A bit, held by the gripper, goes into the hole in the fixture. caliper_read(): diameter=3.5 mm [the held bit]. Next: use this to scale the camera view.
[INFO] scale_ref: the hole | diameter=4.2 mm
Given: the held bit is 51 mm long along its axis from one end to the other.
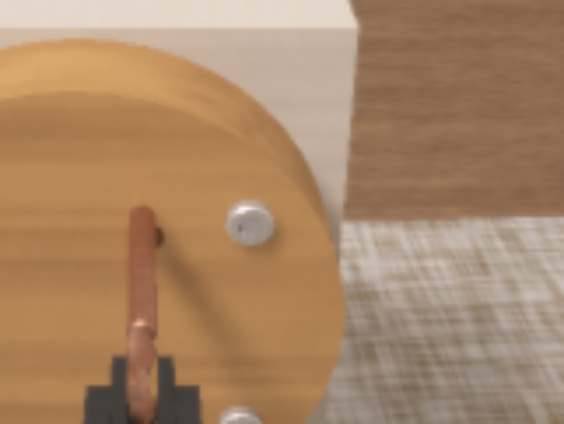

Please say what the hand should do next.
Shift the bit 0.8 mm right and 3.6 mm to the far side. Then slide it straight in.
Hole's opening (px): [148, 237]
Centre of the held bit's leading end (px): [142, 214]
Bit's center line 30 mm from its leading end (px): [142, 379]
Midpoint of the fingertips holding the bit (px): [142, 412]
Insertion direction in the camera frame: [0.00, -0.42, 0.91]
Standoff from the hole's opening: 0.2 mm
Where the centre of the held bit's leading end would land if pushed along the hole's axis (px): [142, 214]
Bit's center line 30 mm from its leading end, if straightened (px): [142, 375]
